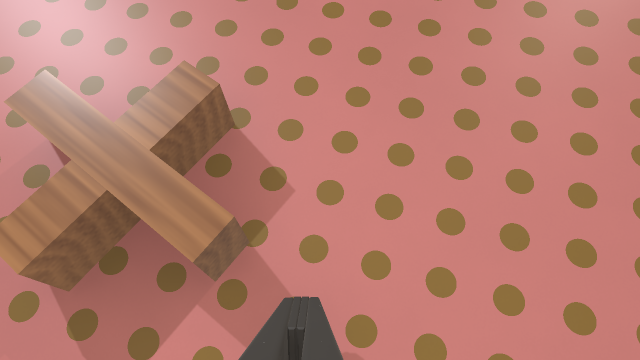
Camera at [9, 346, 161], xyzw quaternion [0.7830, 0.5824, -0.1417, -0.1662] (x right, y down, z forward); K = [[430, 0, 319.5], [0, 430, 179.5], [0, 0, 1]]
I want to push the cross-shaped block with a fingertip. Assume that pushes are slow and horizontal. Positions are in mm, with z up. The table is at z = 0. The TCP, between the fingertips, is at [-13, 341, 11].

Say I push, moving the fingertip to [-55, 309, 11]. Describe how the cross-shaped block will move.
It slides along with almost no turn.

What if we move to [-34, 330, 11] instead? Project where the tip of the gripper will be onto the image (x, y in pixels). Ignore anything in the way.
[255, 264]

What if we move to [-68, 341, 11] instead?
[264, 174]
